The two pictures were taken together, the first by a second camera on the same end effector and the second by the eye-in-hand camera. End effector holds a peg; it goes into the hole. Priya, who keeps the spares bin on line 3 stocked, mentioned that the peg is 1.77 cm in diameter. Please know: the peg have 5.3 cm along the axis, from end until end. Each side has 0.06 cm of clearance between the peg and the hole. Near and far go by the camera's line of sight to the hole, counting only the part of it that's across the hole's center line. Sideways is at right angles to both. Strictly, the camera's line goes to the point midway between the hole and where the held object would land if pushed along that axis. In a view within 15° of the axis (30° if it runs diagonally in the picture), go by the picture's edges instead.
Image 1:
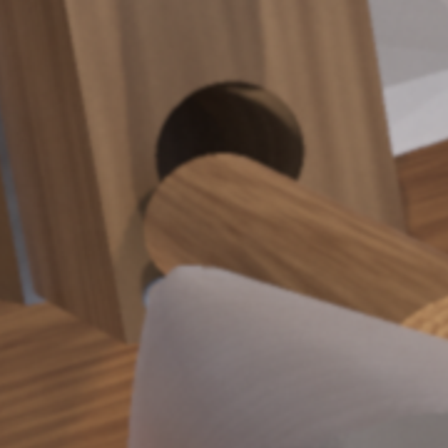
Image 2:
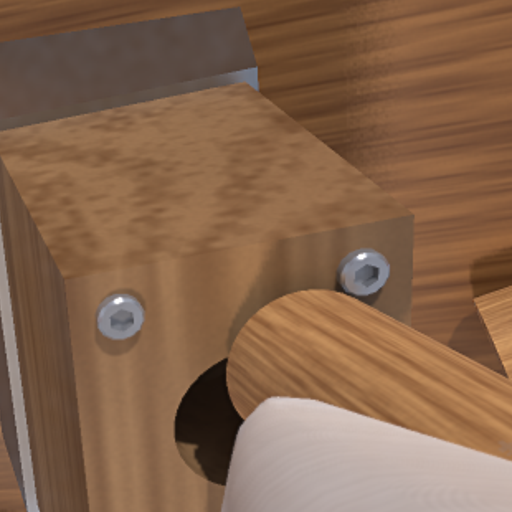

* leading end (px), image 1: [214, 222]
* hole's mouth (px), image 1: [229, 154]
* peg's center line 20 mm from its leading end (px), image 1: [286, 269]
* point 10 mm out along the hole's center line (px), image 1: [262, 153]
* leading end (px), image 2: [307, 367]
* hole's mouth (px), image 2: [256, 419]
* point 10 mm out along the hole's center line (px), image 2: [287, 464]
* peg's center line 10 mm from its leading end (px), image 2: [345, 394]
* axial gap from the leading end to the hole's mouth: 3.6 mm
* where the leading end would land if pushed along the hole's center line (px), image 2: [296, 352]
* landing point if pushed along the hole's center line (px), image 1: [204, 220]

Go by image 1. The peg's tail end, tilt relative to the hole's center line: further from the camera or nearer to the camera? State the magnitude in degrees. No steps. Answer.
further, 1.9 degrees

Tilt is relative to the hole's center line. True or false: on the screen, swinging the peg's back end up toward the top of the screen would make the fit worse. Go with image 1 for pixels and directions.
False

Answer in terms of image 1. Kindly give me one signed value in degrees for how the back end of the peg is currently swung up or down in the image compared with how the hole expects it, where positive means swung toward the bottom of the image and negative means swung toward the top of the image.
+11.5°

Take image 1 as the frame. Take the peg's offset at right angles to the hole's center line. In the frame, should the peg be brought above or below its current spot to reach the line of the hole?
Above

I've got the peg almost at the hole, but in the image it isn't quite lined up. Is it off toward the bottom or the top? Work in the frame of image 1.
bottom

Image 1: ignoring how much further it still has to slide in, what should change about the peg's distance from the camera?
make it farther

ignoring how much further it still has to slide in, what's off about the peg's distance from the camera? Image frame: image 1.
it's too close

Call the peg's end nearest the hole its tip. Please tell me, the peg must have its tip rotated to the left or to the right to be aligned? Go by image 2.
To the right.

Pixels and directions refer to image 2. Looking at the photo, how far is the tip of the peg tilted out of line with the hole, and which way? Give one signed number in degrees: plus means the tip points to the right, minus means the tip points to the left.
-6.6°

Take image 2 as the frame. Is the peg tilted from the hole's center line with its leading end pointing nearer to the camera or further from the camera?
further

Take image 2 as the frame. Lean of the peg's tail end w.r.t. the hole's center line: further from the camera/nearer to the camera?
nearer
